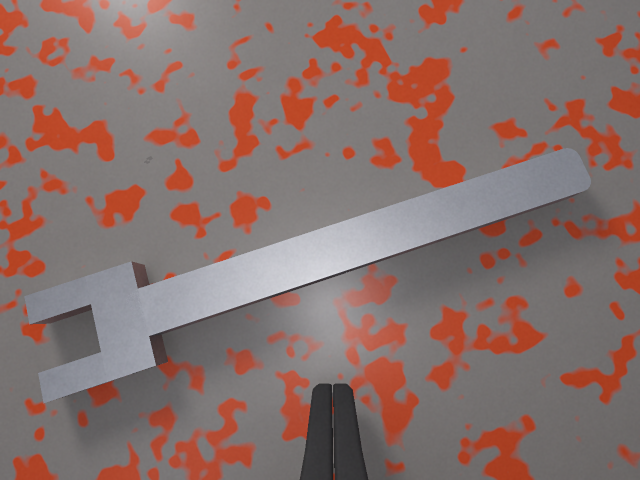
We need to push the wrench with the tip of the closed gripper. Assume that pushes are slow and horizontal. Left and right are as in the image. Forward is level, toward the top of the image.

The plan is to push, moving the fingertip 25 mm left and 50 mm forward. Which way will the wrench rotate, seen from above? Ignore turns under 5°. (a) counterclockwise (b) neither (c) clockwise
c
